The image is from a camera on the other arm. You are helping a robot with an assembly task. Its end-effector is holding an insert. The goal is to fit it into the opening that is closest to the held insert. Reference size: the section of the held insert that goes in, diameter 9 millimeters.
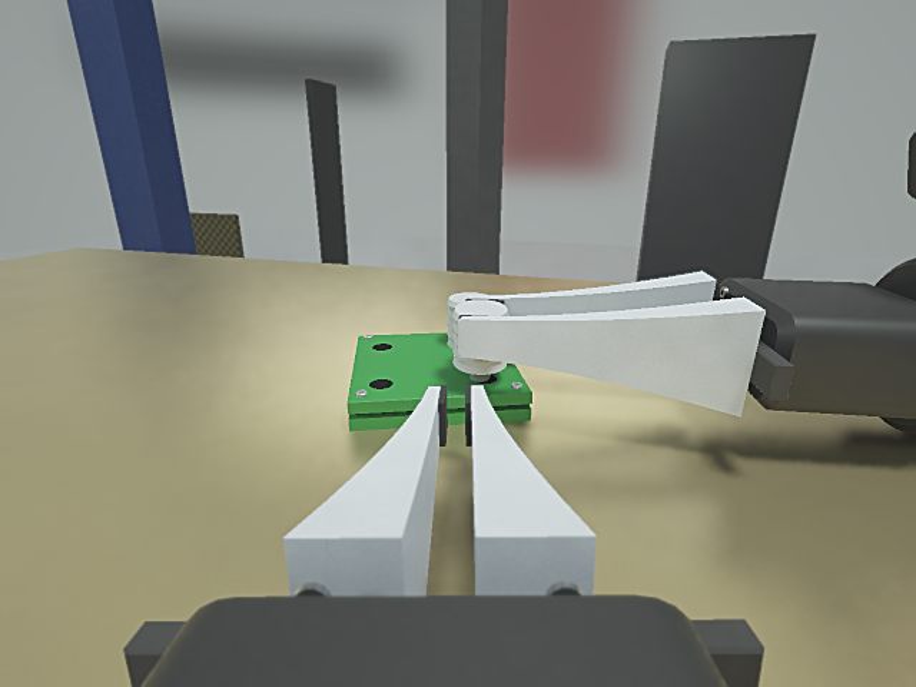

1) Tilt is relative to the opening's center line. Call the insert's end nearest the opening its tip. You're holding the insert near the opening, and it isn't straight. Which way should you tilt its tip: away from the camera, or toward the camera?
toward

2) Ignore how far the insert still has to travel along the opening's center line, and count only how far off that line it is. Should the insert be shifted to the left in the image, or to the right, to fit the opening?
It should be shifted to the right.
